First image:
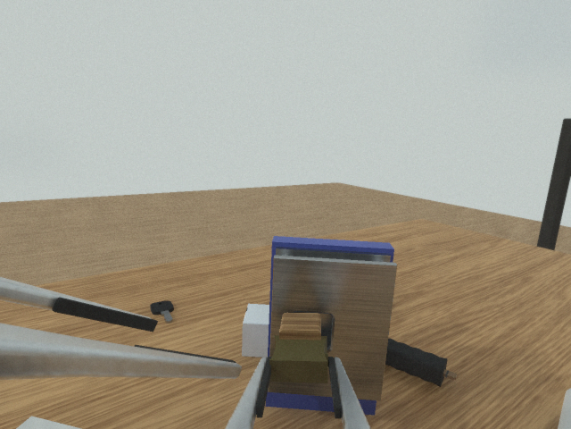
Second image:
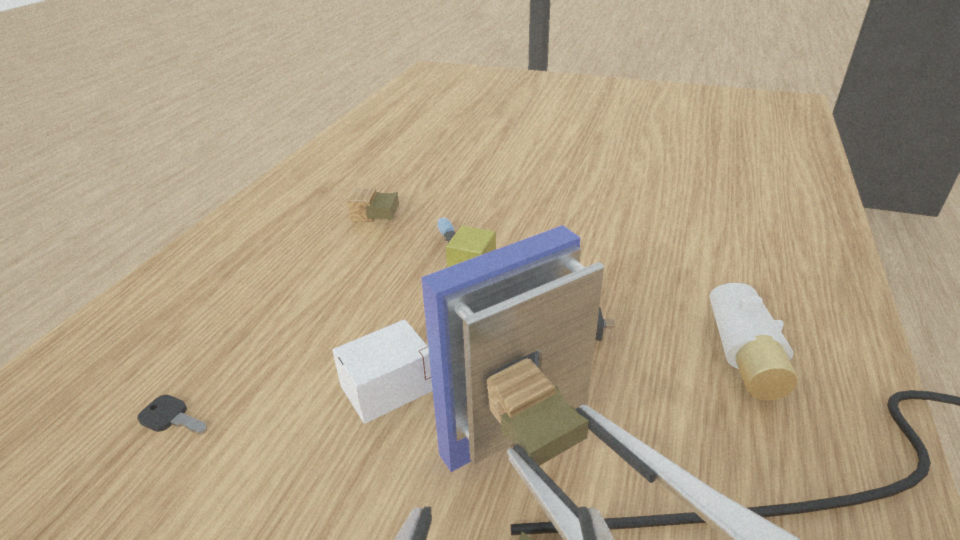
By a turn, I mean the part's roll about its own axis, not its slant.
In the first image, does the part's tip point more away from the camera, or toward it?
away
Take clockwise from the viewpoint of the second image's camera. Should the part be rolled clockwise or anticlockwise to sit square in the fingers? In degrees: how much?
0°
